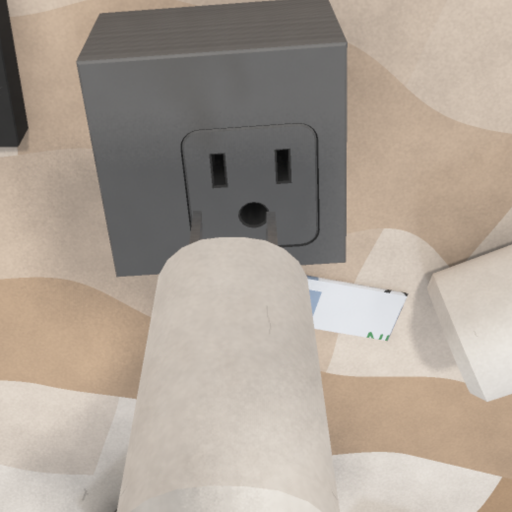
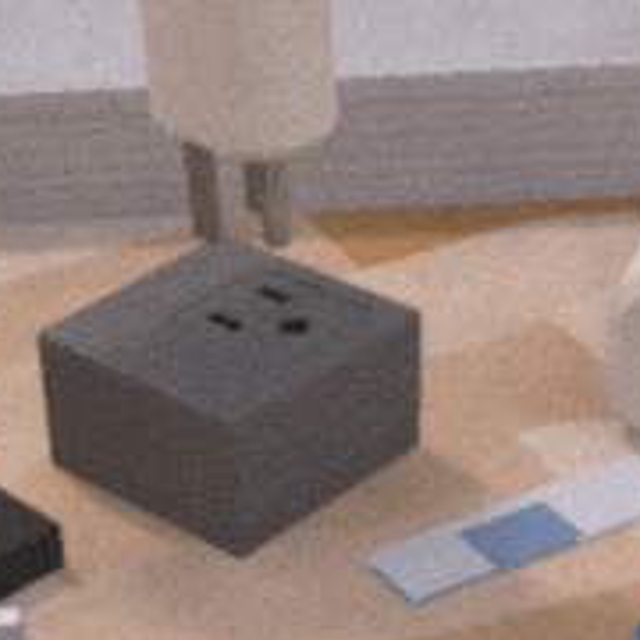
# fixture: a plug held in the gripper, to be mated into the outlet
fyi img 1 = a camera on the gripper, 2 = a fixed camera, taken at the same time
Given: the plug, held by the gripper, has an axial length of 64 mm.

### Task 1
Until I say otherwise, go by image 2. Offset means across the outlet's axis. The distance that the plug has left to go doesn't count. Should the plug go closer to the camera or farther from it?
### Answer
Farther
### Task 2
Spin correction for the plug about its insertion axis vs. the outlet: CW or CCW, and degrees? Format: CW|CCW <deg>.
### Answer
CCW 4.2
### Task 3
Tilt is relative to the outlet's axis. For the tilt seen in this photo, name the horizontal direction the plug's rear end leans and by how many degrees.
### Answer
Left, 2.9°
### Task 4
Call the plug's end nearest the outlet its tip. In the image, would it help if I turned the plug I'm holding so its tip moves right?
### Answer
No
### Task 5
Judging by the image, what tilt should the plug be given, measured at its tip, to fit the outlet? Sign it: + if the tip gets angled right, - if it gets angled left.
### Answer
-2.9°
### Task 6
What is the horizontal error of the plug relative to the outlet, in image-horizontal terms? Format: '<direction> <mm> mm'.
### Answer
left 2 mm
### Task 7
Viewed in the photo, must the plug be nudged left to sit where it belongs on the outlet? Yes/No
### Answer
No
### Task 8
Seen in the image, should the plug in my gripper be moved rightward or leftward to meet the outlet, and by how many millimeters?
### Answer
Rightward, 2 mm
